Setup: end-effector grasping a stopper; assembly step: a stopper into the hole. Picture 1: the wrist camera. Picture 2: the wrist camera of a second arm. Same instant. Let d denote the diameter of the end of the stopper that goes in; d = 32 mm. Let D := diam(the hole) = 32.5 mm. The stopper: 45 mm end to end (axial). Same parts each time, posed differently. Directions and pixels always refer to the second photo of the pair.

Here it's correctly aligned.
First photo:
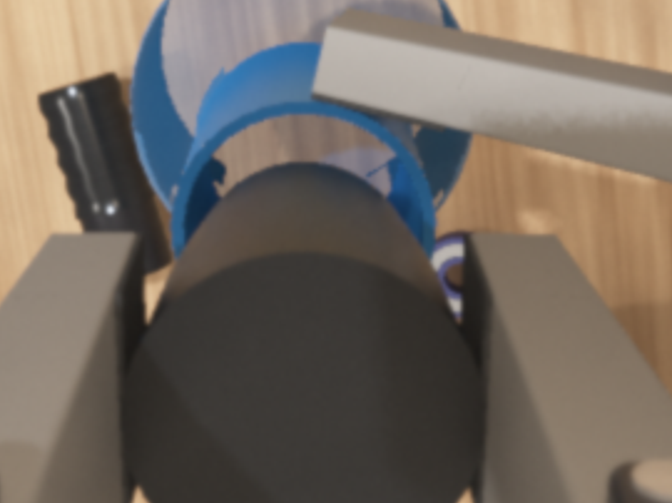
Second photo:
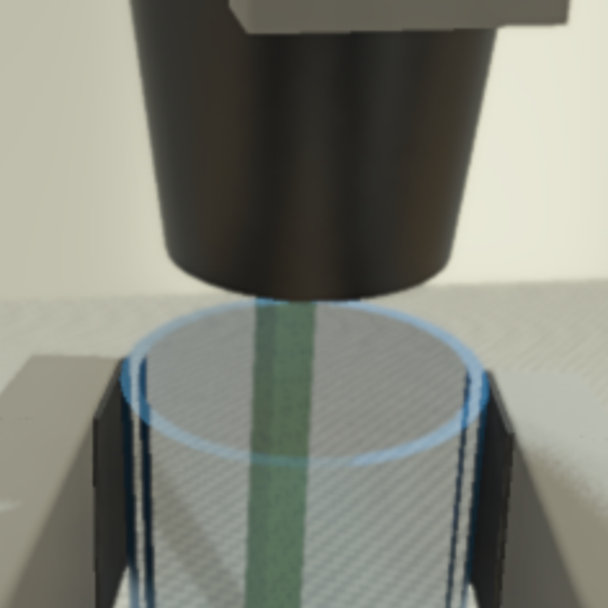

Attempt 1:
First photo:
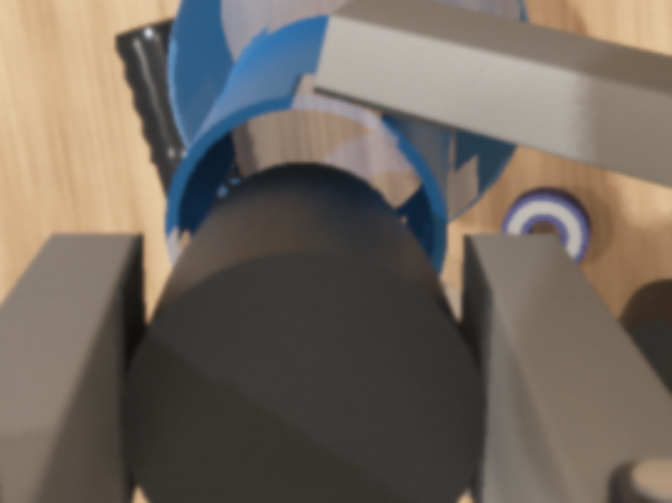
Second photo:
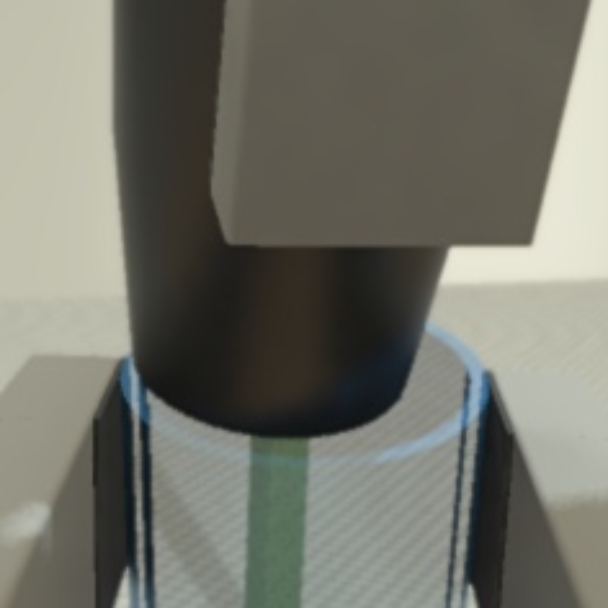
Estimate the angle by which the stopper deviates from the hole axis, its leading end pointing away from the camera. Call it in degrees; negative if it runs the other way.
5
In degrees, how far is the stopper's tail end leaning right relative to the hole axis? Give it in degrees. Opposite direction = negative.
5
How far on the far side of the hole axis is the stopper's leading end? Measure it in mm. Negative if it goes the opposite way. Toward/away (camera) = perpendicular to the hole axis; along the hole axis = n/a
-1
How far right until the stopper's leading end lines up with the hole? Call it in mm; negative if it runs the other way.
3
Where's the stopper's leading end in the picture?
[270, 358]

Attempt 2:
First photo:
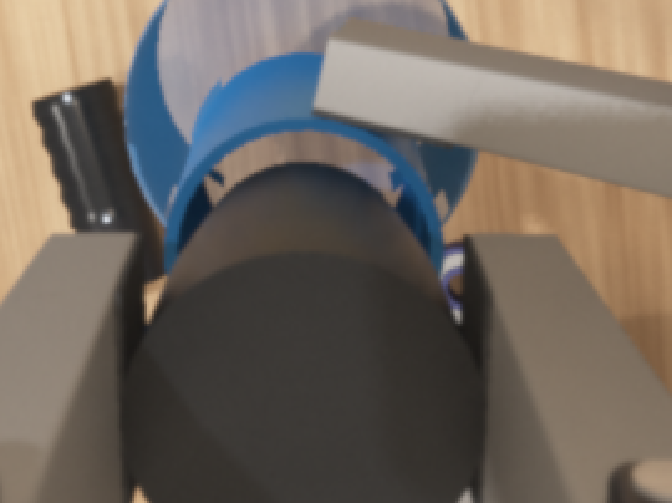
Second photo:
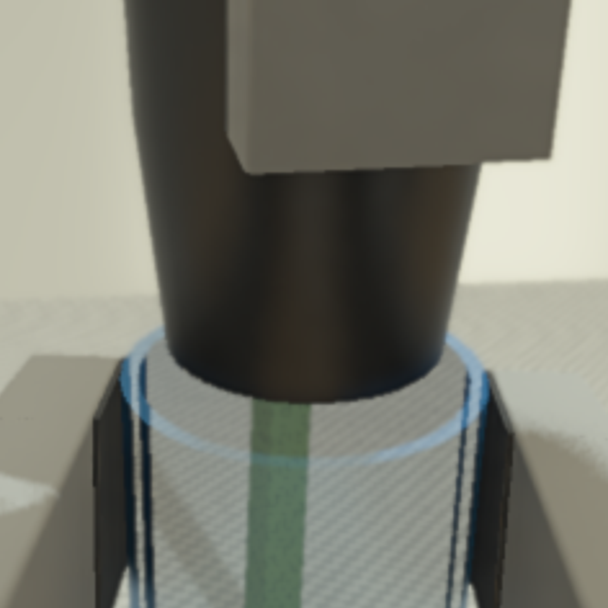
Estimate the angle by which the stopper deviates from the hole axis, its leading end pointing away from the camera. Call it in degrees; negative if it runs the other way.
0
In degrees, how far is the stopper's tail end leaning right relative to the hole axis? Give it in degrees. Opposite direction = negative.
0
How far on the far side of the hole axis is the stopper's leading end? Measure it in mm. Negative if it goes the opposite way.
0
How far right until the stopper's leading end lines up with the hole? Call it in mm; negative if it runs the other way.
0
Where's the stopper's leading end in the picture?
[304, 338]

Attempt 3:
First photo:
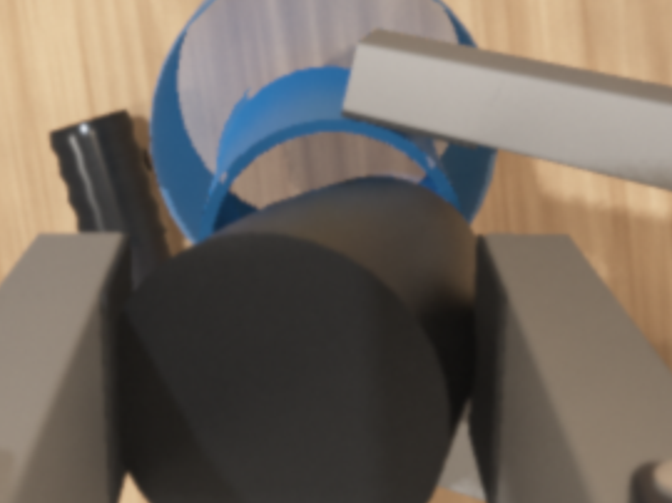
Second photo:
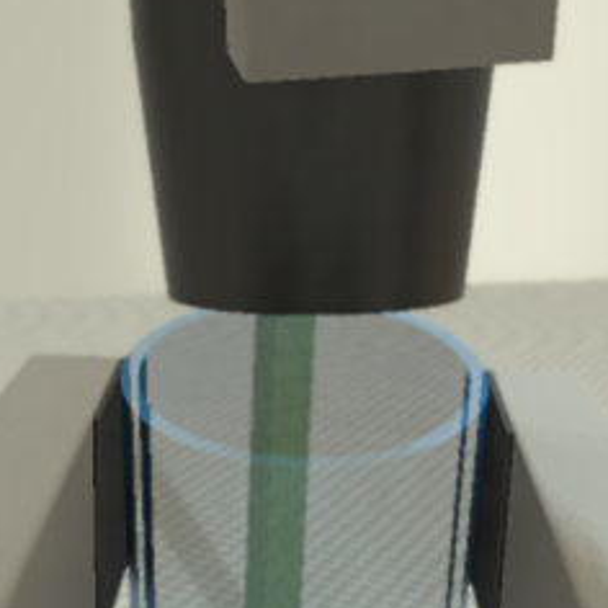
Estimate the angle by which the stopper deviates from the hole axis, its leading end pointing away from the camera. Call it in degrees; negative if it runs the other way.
-16
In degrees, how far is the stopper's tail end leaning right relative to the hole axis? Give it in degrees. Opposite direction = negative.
-2
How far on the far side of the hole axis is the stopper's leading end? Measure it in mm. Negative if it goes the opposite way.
-6
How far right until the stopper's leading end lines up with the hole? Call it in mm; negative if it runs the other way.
-1
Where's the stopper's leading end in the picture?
[315, 293]

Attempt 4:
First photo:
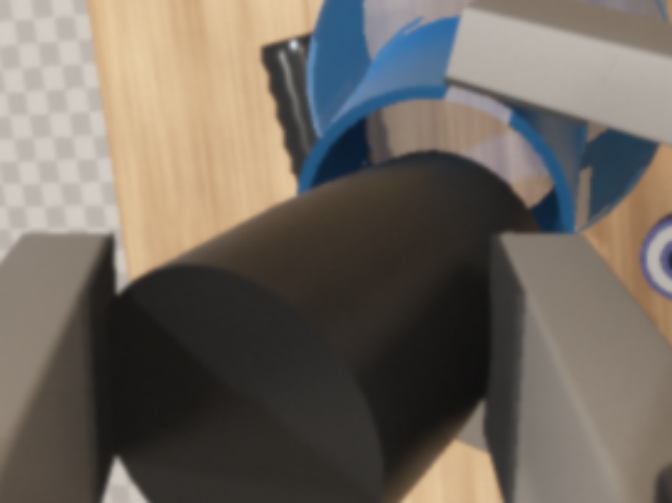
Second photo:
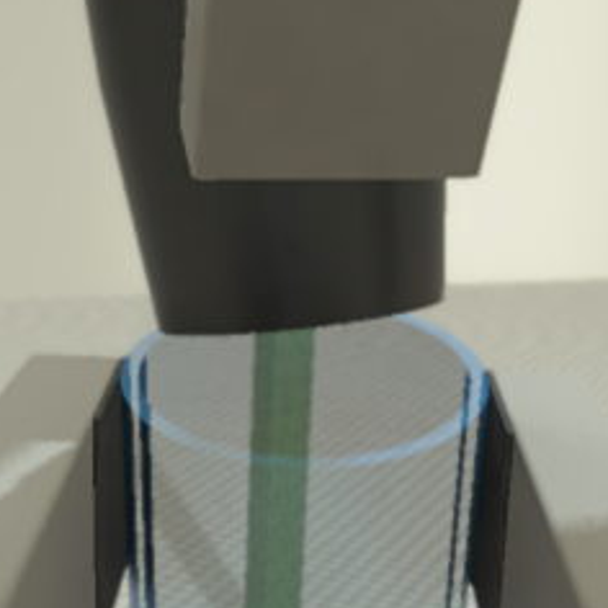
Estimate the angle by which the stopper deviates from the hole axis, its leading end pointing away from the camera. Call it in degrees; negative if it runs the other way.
-19
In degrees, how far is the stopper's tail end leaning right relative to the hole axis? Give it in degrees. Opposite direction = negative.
-8
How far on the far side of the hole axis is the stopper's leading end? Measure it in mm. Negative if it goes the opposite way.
-3
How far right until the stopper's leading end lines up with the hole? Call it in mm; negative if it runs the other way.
0
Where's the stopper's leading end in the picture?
[301, 313]

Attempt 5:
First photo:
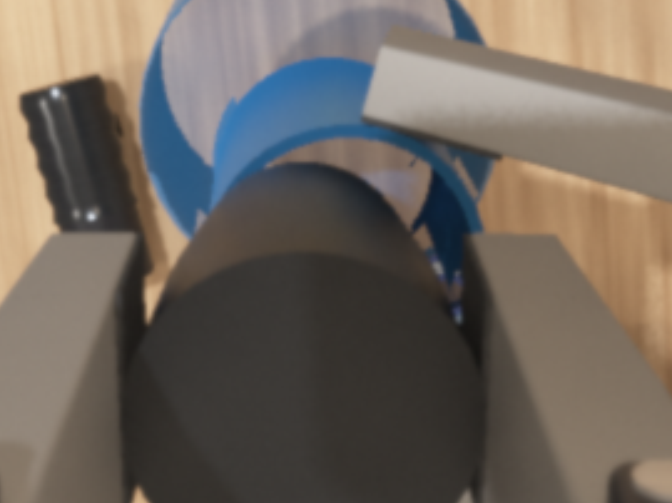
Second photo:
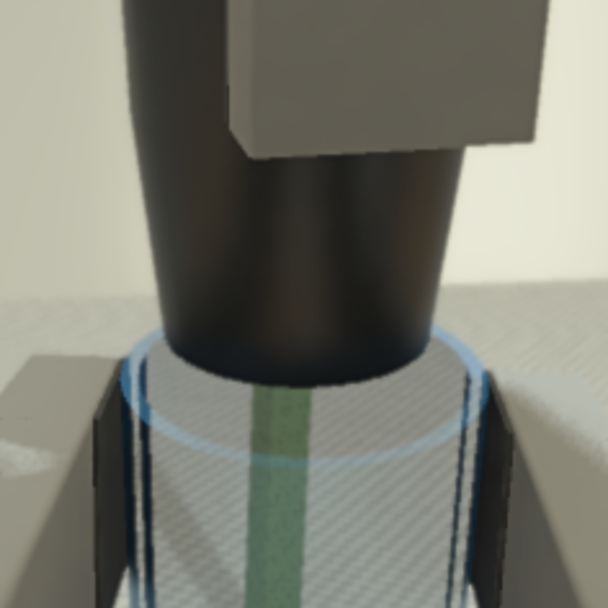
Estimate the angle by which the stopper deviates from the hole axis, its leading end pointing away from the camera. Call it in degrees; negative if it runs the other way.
-2
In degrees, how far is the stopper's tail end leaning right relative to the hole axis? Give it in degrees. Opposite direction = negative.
0
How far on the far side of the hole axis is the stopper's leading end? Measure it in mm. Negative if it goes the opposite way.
5
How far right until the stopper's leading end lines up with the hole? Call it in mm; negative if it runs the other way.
1
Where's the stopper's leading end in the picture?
[296, 329]
